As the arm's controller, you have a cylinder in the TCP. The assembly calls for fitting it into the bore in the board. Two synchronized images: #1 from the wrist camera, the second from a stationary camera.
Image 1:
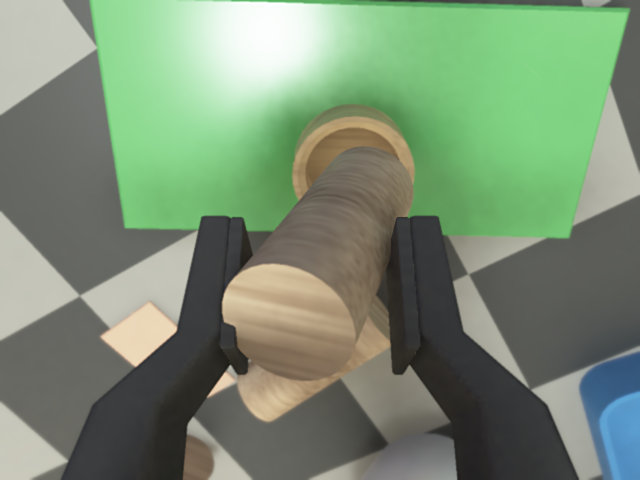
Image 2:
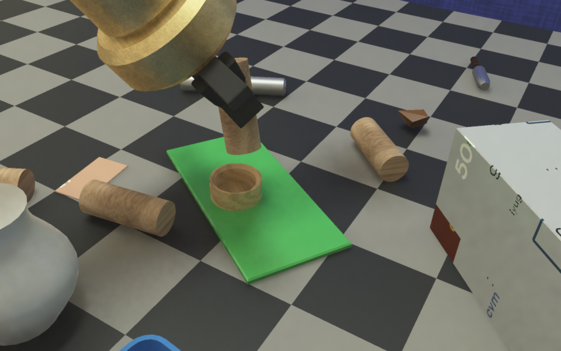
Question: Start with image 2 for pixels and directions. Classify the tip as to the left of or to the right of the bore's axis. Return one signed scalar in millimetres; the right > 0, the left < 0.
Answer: 5.2
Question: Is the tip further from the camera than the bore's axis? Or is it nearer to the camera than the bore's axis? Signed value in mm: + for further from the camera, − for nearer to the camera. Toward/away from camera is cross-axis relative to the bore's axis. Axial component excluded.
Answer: 0.3
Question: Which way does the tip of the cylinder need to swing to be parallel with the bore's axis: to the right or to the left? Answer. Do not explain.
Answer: left
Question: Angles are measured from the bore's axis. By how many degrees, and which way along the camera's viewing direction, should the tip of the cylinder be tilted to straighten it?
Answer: 15.5° away from the camera
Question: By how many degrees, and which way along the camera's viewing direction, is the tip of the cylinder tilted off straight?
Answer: 15.5° toward the camera
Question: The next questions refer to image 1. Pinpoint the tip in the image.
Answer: [367, 190]
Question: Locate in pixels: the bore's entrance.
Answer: [353, 176]
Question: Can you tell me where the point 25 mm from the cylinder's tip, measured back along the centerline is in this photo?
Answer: [337, 240]
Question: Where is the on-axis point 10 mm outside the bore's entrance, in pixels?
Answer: [355, 190]
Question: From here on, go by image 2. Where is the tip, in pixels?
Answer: [243, 148]
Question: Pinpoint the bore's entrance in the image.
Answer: [235, 177]
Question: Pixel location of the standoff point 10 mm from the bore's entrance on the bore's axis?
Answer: [235, 164]
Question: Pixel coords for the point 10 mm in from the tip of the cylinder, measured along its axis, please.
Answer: [241, 133]
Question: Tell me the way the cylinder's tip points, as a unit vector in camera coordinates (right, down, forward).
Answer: [0.13, 0.92, 0.36]
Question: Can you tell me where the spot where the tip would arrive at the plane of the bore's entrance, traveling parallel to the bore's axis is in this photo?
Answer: [244, 177]
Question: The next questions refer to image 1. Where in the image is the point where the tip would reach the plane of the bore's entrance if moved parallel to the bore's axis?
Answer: [361, 159]
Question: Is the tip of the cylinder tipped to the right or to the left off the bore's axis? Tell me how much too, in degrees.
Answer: 17.5° right
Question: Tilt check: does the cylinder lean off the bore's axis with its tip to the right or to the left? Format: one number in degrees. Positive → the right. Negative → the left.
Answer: 17.5
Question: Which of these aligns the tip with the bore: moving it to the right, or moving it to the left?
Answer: left
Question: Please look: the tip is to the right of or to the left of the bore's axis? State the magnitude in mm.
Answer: 2.9 mm right
